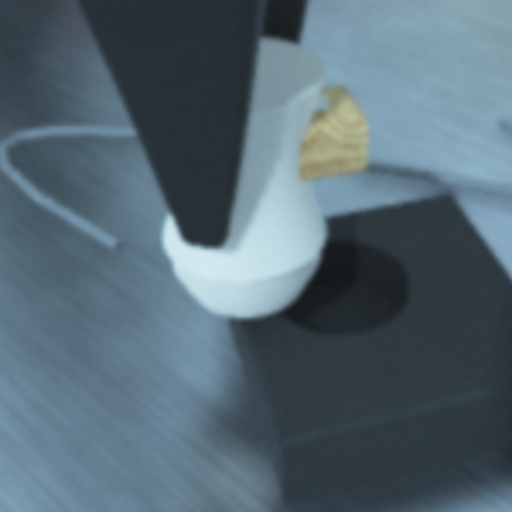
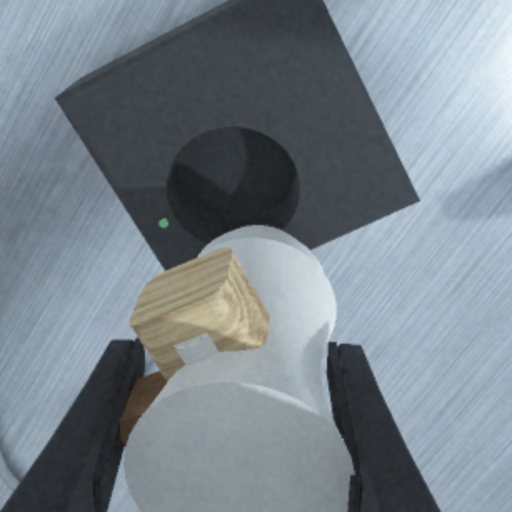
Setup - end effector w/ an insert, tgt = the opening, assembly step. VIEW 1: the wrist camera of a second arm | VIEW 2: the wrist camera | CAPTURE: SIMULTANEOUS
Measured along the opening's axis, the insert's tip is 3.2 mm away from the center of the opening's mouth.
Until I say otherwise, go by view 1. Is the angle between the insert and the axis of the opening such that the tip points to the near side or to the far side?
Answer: near side

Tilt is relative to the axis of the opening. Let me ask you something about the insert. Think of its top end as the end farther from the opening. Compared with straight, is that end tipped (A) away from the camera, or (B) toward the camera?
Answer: A

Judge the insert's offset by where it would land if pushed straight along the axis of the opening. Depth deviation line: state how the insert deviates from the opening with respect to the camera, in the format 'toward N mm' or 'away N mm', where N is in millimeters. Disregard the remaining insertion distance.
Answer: toward 1 mm

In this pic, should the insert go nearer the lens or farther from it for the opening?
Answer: Farther
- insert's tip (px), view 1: (248,280)
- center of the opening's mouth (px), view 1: (339,284)
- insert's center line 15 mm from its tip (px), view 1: (244,218)
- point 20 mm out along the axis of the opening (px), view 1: (340,205)
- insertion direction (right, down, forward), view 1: [0.02, 0.80, 0.60]
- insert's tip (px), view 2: (259,270)
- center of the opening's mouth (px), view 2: (233,189)
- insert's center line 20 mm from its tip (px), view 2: (252,339)
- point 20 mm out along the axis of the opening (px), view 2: (227,241)
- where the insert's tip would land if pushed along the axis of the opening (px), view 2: (259,261)
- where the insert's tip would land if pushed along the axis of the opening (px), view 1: (249,292)

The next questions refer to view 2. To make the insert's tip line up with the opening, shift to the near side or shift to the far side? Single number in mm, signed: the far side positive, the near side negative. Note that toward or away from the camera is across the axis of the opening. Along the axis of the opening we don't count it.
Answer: -17

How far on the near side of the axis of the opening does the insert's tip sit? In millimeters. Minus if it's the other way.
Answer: -17
